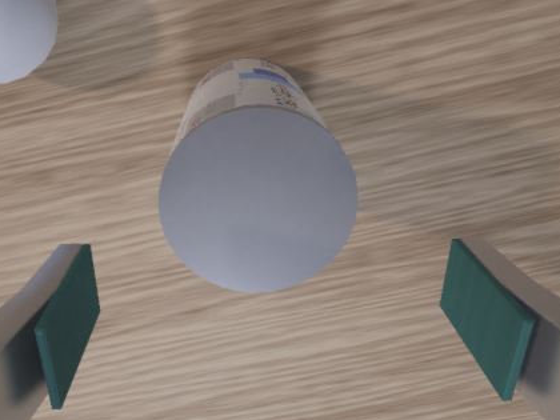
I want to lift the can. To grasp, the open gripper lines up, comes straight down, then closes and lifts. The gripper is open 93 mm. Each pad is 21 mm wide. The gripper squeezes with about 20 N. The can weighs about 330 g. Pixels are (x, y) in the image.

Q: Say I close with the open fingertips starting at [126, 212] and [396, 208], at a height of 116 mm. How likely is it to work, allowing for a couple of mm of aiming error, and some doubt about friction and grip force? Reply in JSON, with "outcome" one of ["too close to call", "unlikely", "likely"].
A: {"outcome": "likely"}
